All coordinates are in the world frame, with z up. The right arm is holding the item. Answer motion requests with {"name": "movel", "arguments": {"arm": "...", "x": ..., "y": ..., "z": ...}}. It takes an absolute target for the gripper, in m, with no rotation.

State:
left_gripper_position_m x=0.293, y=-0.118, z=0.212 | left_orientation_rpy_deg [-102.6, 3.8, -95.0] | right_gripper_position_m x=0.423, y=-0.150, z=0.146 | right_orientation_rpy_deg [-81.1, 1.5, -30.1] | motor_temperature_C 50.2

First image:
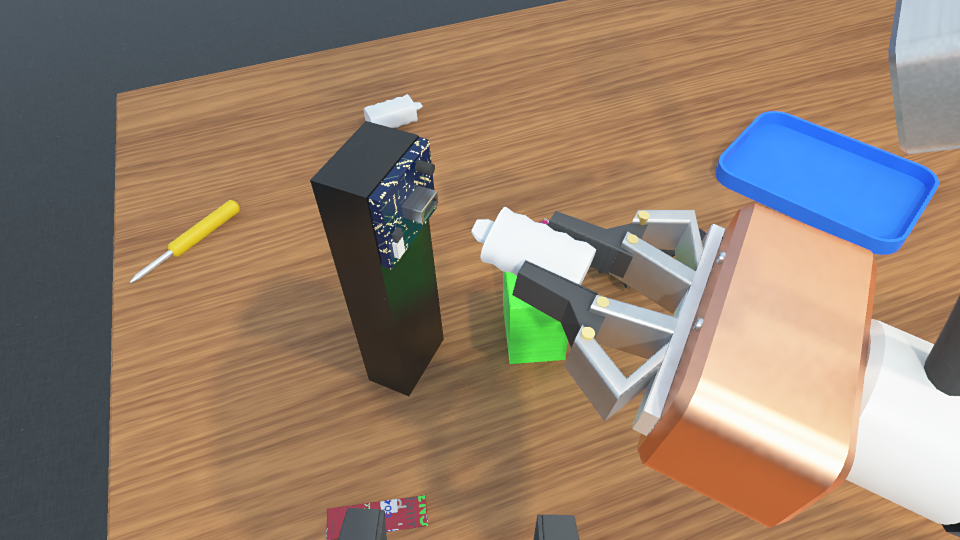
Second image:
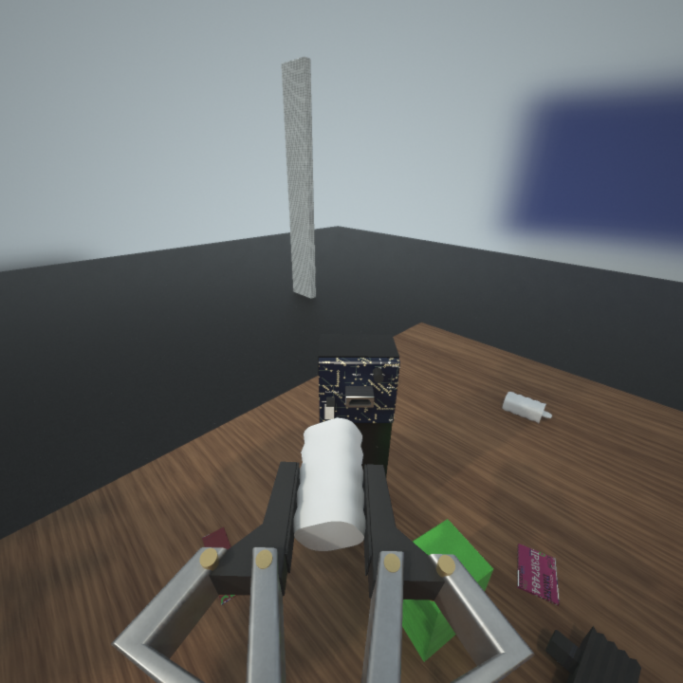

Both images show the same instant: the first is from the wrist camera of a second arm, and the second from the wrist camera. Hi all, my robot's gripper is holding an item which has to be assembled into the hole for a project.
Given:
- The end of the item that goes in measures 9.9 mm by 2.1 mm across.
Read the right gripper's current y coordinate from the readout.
-0.150
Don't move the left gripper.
{"name": "movel", "arguments": {"arm": "left", "x": 0.293, "y": -0.118, "z": 0.212}}
